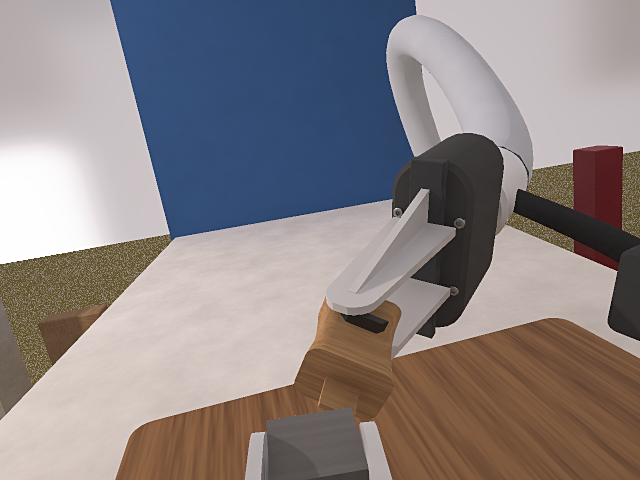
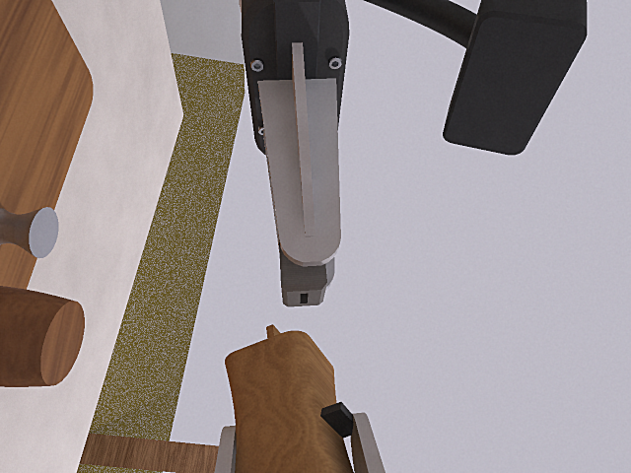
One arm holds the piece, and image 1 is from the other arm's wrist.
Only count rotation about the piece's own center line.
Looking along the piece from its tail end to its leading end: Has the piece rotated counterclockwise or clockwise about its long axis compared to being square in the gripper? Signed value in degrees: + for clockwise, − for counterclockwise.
-21

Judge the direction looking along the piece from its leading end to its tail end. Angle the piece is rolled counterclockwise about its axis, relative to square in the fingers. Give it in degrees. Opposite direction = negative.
-21
